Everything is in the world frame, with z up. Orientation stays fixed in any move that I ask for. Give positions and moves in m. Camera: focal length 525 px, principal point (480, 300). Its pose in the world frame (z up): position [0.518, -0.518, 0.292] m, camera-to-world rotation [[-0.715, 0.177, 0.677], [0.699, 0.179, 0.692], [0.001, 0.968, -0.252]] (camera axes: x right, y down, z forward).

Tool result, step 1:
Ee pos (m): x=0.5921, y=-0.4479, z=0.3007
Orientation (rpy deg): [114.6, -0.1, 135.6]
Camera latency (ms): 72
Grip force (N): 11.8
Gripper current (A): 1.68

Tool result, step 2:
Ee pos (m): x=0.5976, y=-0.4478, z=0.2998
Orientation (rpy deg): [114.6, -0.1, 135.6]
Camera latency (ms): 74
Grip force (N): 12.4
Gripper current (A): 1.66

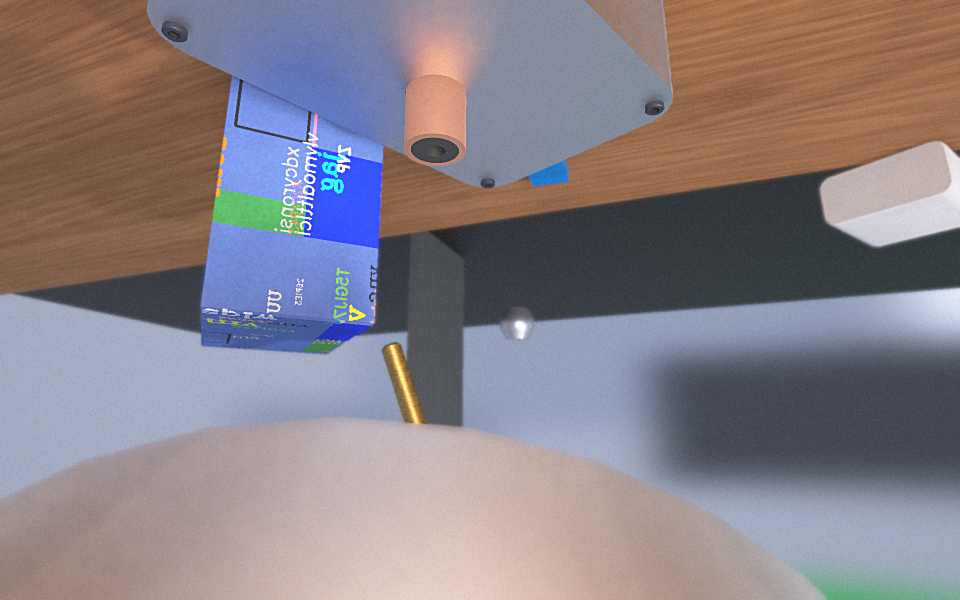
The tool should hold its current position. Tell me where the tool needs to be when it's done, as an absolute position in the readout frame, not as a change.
x=0.5976, y=-0.4478, z=0.2998
